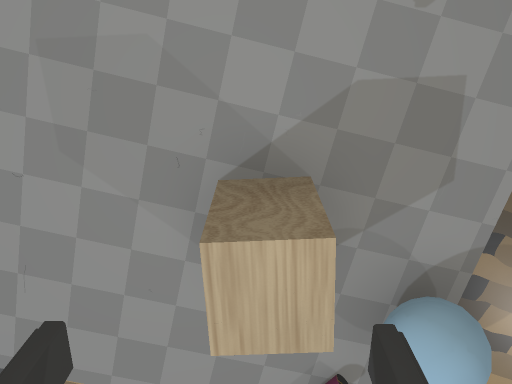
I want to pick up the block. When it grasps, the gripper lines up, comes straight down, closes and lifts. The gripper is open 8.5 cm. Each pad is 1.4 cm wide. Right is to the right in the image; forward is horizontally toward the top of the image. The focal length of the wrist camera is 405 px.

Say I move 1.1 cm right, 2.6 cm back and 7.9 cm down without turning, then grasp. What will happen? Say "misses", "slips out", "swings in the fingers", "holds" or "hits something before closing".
holds

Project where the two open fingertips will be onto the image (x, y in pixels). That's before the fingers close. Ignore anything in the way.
(170, 276) and (344, 278)

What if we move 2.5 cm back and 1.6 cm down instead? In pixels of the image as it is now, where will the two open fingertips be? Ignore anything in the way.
(101, 371) and (350, 373)

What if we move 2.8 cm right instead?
(168, 345) and (468, 347)

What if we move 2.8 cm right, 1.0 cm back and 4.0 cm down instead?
(192, 295) and (413, 297)

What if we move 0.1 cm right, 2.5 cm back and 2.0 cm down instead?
(108, 363) and (350, 365)

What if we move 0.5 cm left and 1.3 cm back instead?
(59, 380) and (347, 383)

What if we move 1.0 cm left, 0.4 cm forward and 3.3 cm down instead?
(81, 272) and (320, 274)
